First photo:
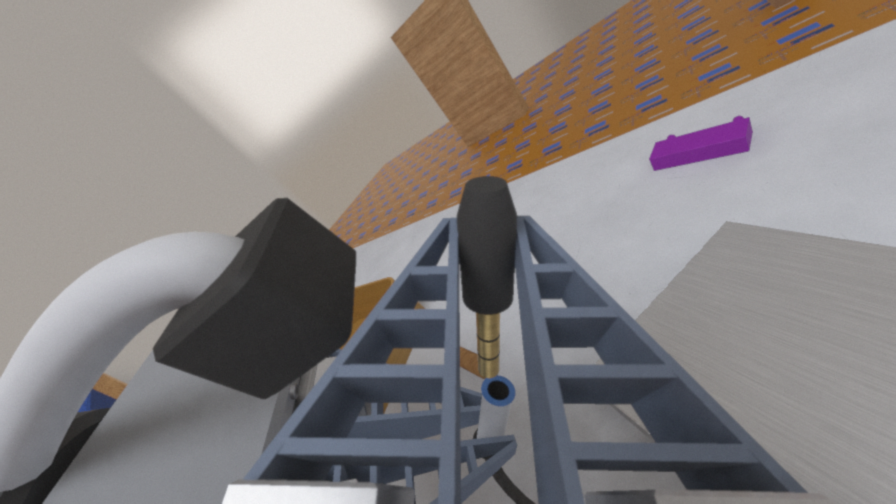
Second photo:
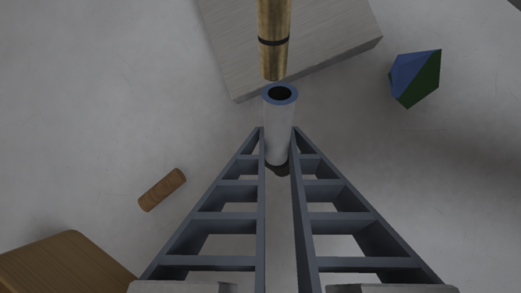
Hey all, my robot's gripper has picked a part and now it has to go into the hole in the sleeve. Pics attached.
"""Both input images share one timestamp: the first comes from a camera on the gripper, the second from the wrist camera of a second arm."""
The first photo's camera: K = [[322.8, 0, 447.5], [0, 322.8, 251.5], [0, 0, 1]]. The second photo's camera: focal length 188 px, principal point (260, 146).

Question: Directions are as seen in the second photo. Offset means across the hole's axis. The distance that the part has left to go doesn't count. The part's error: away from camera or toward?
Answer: Toward the camera.
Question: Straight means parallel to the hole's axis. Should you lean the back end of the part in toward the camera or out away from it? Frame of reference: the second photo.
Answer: away
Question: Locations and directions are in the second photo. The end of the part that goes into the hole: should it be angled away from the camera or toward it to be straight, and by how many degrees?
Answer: Toward the camera, 5°
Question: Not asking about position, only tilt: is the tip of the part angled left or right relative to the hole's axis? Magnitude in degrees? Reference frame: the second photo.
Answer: 0°
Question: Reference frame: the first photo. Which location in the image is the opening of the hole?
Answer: (498, 390)
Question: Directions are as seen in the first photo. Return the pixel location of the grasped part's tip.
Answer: (488, 370)
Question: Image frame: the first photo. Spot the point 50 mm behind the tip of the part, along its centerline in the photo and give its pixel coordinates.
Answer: (486, 226)
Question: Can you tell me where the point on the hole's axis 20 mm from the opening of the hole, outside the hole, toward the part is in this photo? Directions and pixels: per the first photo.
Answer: (505, 347)
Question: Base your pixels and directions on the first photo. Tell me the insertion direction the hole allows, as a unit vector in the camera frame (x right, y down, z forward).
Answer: [-0.01, 0.83, 0.56]
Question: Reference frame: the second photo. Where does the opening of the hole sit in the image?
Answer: (279, 93)
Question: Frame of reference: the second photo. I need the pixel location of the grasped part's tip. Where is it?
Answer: (273, 75)
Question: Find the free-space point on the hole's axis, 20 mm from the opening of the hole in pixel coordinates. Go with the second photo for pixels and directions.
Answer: (284, 9)
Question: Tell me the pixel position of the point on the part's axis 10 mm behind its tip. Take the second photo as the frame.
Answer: (273, 32)
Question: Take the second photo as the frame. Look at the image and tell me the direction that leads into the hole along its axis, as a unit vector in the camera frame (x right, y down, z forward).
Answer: [0.03, 0.62, 0.79]
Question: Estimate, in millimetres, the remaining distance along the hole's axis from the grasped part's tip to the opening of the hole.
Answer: 7.4 mm
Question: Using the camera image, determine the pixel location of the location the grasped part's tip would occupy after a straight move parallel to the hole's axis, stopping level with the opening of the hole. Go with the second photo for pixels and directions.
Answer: (272, 100)
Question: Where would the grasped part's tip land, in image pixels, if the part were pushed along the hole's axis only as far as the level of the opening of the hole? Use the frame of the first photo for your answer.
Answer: (486, 385)
